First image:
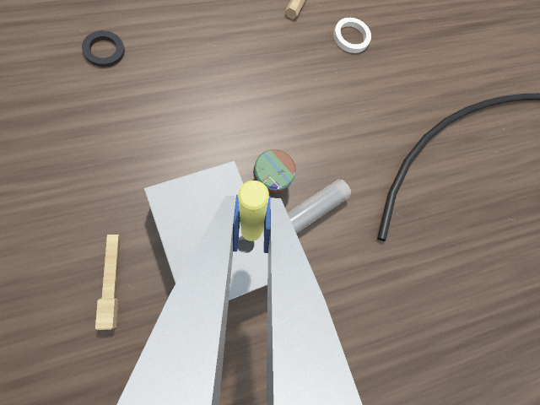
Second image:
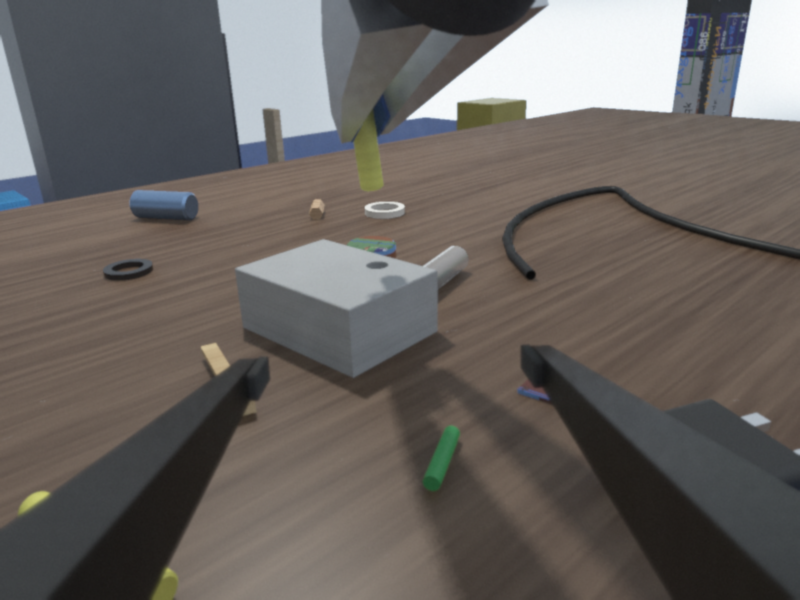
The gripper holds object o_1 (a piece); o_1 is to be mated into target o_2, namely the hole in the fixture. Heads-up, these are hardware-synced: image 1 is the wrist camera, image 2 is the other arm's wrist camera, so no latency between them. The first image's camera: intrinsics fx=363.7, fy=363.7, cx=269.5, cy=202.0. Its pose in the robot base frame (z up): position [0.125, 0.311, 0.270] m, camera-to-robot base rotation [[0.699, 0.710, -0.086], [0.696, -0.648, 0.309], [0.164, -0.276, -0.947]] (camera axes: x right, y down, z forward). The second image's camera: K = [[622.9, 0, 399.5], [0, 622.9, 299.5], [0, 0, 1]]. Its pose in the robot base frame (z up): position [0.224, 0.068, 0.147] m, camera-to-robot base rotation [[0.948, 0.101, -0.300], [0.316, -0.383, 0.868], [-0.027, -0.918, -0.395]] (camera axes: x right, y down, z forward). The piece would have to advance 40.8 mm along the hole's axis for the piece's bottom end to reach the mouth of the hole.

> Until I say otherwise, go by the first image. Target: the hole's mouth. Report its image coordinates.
[245, 244]
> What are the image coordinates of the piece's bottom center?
[251, 230]
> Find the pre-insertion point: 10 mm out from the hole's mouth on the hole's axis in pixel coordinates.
[247, 241]
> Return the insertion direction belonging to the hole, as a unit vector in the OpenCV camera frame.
[-0.16, 0.28, 0.95]
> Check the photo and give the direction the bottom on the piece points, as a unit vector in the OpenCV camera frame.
[-0.06, 0.28, 0.96]
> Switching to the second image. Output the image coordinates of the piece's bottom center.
[372, 188]
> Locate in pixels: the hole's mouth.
[377, 265]
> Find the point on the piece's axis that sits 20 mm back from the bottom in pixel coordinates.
[366, 148]
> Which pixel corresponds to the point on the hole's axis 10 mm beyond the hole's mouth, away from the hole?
[376, 247]
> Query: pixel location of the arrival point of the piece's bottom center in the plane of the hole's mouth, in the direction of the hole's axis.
[375, 265]
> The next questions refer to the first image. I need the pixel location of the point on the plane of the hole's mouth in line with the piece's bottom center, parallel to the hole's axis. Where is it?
[244, 243]
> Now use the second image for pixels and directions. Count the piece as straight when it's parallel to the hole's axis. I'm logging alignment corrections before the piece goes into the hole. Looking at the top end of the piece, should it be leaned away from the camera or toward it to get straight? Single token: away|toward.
away
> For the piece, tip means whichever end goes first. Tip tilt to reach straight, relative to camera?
2° toward the camera.
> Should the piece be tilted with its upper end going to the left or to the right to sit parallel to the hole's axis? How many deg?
6 deg right
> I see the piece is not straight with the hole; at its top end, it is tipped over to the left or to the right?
It is tipped to the left.
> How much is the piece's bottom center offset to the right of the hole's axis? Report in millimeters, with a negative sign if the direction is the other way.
-1
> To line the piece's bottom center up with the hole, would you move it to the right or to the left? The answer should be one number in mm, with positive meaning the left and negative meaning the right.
-1
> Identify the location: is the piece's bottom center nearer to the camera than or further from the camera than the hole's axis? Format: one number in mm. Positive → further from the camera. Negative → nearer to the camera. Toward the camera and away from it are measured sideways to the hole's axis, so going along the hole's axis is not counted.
0
